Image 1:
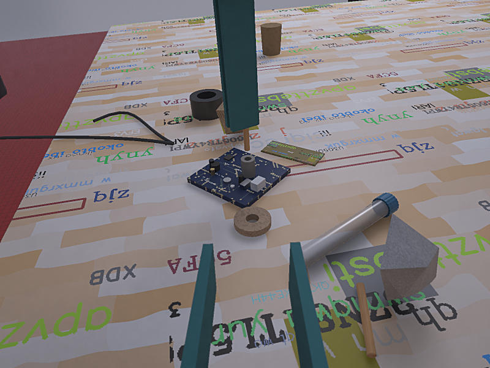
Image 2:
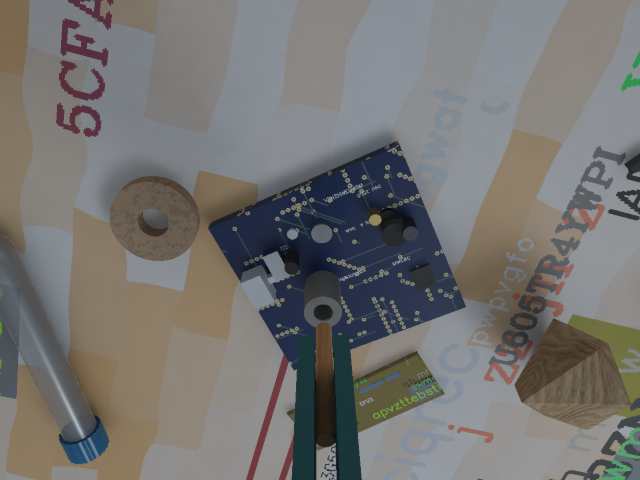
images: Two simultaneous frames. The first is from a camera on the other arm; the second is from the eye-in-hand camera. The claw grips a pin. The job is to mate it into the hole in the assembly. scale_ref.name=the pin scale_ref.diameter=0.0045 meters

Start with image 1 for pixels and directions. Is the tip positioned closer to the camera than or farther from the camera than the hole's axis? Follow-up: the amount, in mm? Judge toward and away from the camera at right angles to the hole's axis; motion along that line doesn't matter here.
0.1 mm farther
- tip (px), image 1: x=247, y=149
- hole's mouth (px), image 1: x=247, y=158
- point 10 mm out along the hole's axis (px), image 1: x=247, y=147
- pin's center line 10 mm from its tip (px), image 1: x=246, y=138
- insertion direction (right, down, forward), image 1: [0.06, 0.81, 0.58]
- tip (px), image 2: x=323, y=328
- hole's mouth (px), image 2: x=322, y=312
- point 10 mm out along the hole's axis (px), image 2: x=323, y=332
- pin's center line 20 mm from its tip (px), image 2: x=324, y=374
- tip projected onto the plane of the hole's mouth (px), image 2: x=323, y=312
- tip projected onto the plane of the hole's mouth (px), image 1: x=247, y=158
